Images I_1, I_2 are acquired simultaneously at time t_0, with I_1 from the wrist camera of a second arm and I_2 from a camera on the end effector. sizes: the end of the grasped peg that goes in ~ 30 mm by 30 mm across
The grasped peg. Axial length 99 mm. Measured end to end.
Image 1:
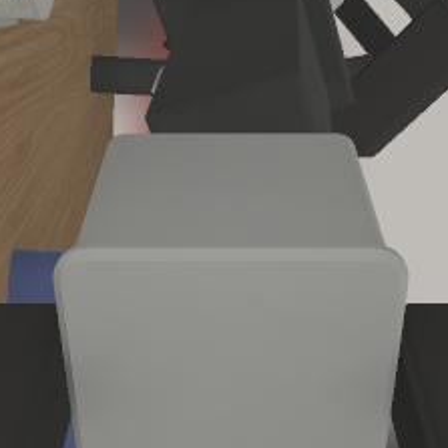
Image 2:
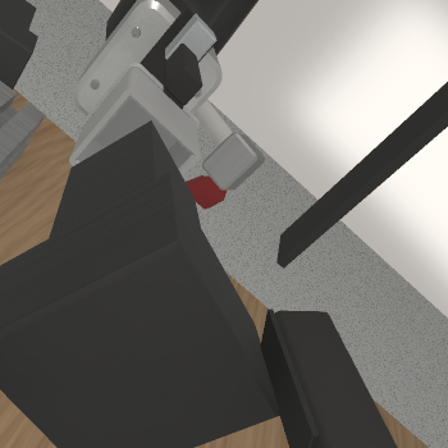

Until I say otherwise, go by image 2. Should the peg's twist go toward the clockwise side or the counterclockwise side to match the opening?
counterclockwise
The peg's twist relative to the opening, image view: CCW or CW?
CW
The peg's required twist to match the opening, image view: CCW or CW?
CCW
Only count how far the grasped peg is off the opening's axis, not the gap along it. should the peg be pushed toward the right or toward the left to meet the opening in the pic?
toward the left
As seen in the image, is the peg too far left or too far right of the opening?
Too far right
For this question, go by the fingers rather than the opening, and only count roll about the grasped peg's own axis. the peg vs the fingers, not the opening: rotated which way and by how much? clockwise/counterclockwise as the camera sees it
counterclockwise, 31.4°
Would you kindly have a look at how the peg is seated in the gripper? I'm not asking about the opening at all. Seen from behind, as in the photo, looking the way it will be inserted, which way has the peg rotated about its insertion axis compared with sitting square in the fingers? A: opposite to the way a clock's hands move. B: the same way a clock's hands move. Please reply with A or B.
A
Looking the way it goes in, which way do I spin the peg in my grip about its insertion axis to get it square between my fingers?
Clockwise
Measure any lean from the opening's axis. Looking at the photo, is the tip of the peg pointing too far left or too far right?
It's pointing too far left.
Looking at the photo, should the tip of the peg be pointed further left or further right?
It should be pointed further right.
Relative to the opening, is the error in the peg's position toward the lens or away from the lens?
Toward the lens
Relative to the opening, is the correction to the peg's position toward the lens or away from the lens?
Away from the lens
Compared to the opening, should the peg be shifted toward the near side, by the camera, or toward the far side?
Toward the far side, 3 mm.
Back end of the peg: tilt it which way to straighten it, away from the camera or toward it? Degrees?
Away from the camera, 2.4°
